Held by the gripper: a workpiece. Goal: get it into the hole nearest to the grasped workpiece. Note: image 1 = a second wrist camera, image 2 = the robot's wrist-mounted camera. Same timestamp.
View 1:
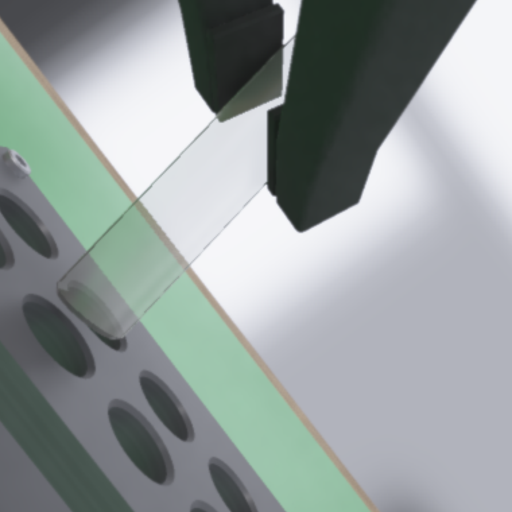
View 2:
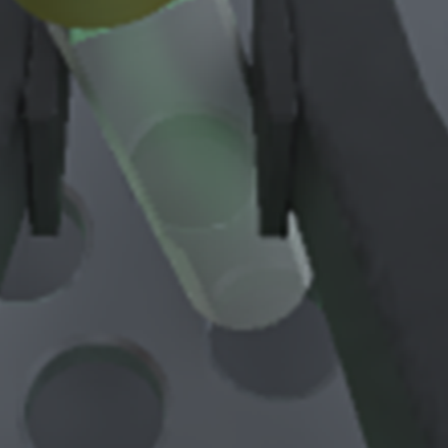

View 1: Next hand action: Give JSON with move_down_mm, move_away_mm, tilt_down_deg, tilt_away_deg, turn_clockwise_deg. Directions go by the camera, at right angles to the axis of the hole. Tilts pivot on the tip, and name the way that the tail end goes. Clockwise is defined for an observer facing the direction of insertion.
{"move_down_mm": 0.4, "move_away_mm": -6.3, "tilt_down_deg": 11, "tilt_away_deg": -5, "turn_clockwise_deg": 0}
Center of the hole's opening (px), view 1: x=60, y=335
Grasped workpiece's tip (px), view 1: x=86, y=313
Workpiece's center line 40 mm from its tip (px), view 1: x=243, y=148
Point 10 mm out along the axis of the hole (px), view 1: x=109, y=300
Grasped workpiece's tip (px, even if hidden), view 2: x=248, y=270
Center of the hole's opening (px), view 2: x=276, y=328
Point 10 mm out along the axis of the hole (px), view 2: x=282, y=294
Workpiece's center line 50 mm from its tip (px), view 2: x=157, y=53
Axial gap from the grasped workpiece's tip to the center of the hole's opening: 3.7 mm
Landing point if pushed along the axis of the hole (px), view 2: x=246, y=283
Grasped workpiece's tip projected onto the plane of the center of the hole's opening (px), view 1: x=69, y=326

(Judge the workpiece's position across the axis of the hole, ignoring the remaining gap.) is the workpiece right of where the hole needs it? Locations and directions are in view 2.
no

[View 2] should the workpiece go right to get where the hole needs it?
yes
